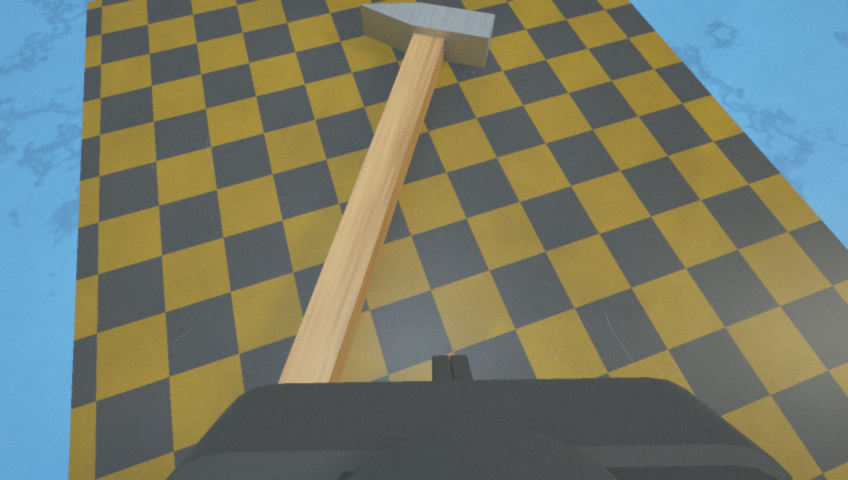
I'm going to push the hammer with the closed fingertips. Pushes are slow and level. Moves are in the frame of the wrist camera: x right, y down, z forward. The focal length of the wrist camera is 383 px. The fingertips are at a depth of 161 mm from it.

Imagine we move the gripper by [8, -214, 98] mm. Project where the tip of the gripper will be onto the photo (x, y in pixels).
[451, 8]

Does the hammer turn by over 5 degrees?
Yes.
